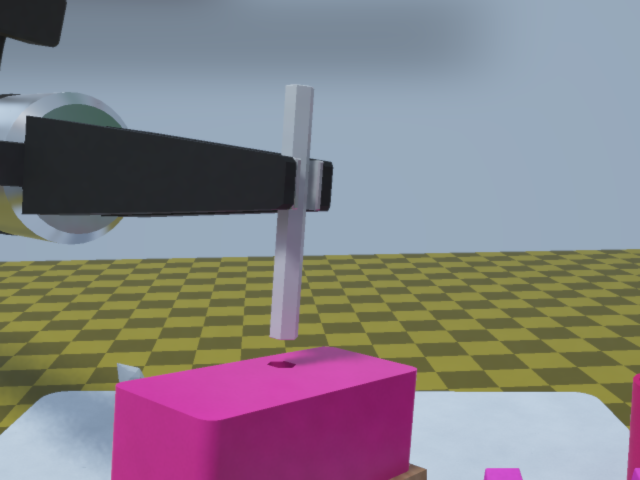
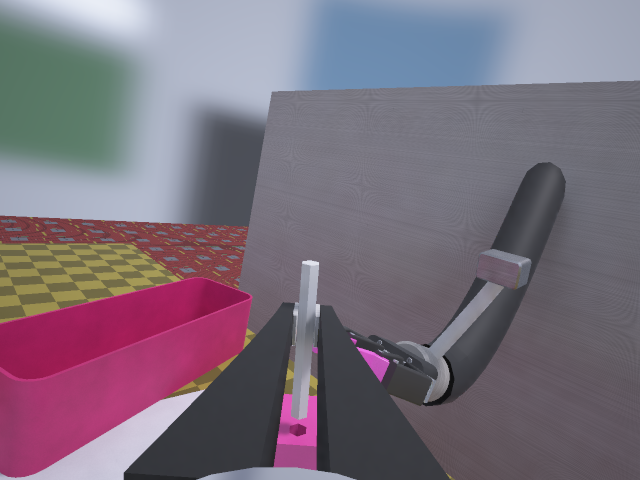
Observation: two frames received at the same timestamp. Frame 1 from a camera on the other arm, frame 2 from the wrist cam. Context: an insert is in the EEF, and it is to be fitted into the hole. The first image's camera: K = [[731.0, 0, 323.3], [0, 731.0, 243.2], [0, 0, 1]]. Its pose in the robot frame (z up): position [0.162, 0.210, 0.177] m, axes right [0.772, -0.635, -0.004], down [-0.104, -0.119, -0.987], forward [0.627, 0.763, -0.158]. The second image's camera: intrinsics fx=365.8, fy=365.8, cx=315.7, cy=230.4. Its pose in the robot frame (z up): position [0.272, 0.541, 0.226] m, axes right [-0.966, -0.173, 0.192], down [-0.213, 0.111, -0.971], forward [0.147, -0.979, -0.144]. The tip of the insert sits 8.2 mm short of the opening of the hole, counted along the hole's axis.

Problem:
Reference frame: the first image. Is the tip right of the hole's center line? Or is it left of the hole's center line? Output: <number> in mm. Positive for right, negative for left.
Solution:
0.0
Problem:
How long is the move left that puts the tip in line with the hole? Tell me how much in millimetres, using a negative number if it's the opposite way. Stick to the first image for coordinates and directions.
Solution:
0.0
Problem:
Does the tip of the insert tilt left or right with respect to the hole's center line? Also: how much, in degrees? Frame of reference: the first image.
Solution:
0.2° right
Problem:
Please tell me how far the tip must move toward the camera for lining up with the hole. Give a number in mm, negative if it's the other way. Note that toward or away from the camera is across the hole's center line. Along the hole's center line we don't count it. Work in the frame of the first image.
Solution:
0.0
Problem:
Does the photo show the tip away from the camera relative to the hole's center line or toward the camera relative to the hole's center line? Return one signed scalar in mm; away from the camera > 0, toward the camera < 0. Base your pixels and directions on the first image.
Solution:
0.0
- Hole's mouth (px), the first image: (281, 364)
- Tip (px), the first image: (283, 337)
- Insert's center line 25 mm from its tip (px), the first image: (289, 254)
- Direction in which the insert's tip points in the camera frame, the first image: [-0.07, 1.00, 0.07]
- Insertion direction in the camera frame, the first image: [-0.07, 1.00, 0.07]
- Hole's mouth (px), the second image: (297, 429)
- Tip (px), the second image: (298, 414)
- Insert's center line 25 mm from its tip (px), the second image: (302, 365)
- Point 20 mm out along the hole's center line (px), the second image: (300, 391)
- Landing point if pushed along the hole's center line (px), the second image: (297, 429)
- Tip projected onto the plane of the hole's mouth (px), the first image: (281, 364)
